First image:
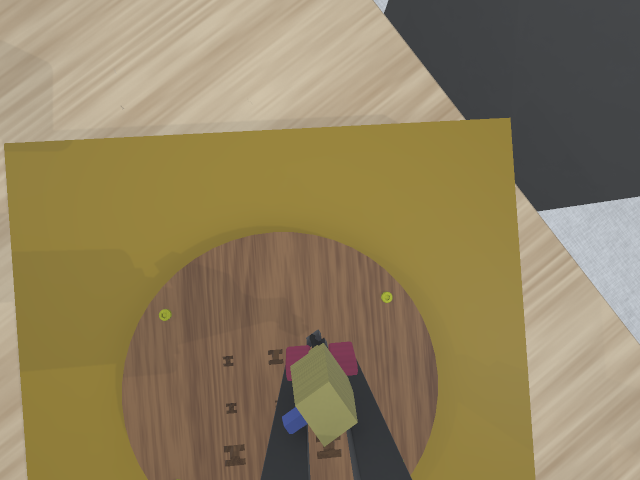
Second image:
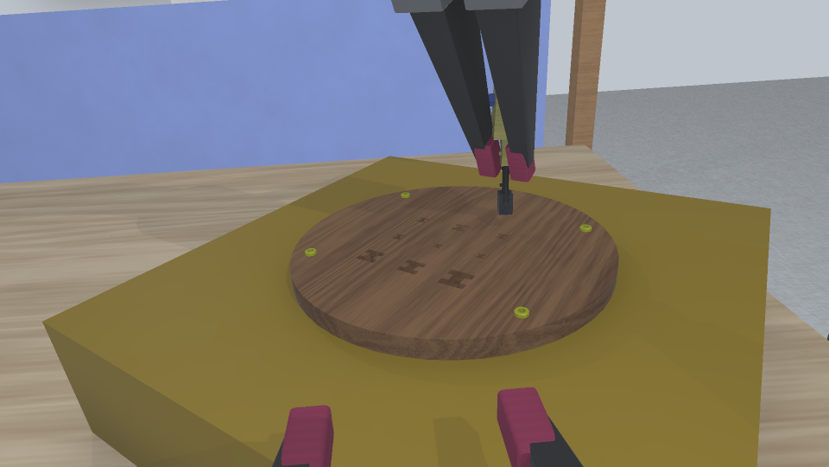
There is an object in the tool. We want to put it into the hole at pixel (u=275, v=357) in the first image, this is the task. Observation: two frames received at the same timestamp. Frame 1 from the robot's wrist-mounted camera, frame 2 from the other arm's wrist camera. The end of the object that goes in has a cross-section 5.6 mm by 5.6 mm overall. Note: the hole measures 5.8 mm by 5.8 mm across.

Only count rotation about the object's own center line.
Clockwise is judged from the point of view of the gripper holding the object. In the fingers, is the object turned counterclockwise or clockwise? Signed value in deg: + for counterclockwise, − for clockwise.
31
